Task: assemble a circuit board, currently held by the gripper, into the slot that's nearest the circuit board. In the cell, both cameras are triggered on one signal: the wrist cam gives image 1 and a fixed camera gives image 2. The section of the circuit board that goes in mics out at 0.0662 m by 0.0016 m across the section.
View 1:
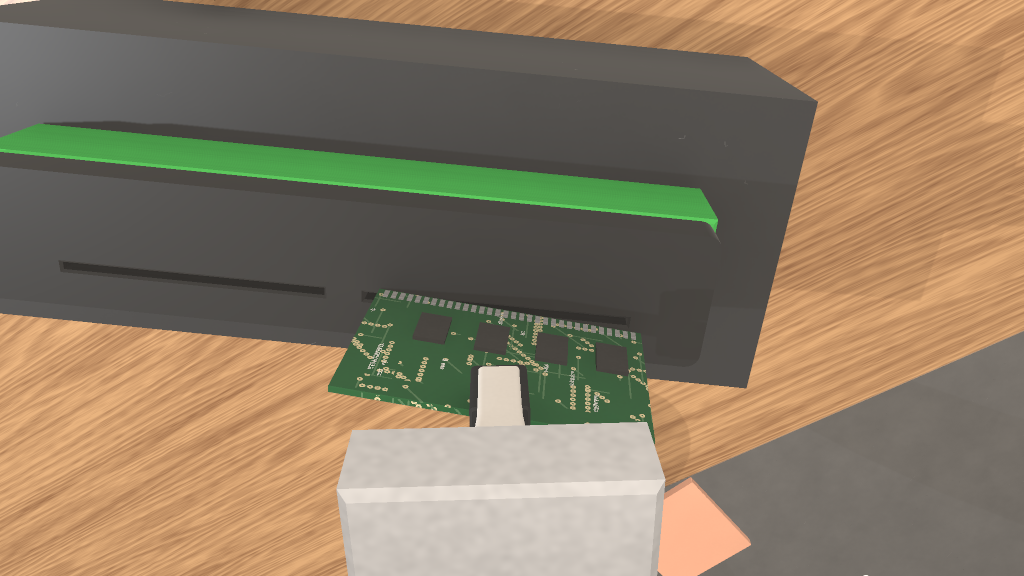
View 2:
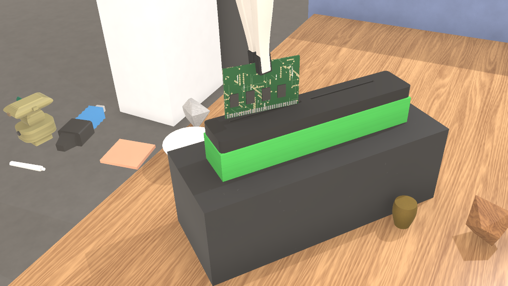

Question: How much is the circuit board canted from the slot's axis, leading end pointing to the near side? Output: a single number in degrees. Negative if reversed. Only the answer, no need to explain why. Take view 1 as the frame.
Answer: 2
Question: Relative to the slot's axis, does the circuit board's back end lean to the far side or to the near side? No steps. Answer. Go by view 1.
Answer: far side
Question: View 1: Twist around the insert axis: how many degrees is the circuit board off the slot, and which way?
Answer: 4°, clockwise
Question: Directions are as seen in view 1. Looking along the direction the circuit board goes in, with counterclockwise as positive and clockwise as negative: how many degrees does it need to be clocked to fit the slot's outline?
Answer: 4°
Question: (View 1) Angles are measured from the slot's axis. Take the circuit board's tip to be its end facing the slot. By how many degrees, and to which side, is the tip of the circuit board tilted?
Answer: 2° to the right
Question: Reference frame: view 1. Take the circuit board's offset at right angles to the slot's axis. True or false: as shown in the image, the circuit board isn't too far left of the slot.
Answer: True
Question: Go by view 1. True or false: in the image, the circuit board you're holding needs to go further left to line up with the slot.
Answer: True
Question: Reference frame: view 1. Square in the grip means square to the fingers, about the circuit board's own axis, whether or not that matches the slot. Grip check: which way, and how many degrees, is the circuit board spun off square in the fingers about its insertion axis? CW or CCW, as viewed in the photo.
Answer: CW 9°
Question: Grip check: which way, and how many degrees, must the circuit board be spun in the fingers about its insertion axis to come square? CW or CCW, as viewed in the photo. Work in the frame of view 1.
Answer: CCW 9°
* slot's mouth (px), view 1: [495, 309]
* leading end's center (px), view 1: [509, 313]
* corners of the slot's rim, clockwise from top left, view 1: [367, 293], [624, 318], [623, 326], [367, 300]
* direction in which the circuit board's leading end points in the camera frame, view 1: [0.08, -0.44, 0.89]
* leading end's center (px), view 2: [262, 110]
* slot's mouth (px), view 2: [266, 110]
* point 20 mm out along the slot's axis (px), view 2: [266, 89]
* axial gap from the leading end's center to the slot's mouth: 1.1 mm
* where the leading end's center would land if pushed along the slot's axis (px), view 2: [262, 111]
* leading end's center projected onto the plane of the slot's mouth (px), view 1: [509, 311]
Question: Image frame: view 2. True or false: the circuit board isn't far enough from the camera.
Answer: True
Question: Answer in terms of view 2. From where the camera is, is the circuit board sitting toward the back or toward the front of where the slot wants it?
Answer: front
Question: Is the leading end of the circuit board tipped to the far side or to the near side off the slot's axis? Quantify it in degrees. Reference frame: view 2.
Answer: 3 deg to the near side
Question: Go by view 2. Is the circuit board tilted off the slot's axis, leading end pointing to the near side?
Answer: yes
